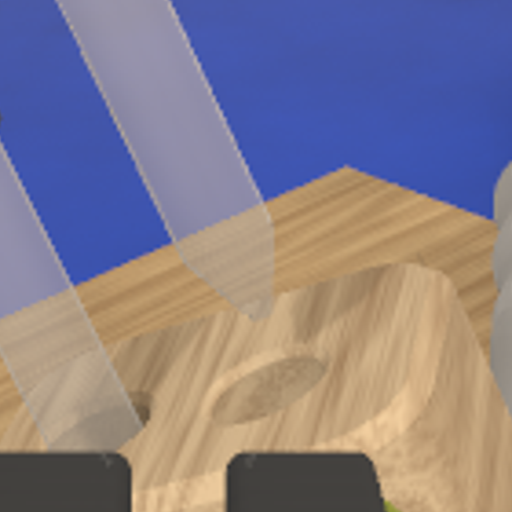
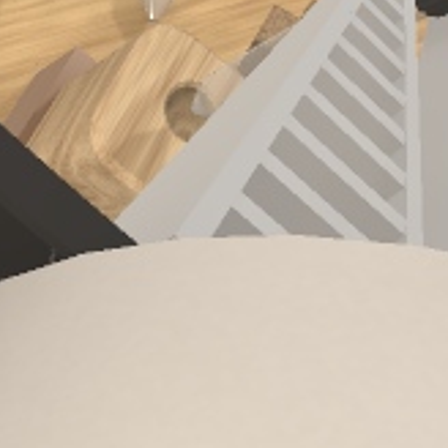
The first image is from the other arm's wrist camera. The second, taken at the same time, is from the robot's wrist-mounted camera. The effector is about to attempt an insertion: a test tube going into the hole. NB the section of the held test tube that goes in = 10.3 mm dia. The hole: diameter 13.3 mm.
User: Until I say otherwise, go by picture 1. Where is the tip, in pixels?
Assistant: (262,314)
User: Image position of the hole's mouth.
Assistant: (264,383)
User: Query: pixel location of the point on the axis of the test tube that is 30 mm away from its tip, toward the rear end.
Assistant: (145,69)
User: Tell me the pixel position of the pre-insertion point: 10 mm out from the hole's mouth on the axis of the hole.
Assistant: (226,304)
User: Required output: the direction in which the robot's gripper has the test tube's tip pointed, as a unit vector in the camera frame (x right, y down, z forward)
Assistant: [0.41, 0.87, 0.27]
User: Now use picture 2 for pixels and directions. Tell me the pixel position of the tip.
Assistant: (196,108)
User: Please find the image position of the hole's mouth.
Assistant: (193,113)
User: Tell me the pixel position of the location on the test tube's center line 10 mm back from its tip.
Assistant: (221,95)
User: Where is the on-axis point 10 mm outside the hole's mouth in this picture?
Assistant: (216,101)
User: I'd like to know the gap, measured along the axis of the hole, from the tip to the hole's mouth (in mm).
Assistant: 6.6 mm
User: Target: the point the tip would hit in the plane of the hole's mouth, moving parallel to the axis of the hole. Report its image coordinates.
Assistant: (181,116)
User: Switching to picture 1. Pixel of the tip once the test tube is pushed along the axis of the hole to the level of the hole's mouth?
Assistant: (286,366)
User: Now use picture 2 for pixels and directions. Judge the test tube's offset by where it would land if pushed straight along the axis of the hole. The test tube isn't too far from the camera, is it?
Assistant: No, it isn't.
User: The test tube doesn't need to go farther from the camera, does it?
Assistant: Yes, it does.
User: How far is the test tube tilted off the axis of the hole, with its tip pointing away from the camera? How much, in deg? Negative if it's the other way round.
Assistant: -0.9
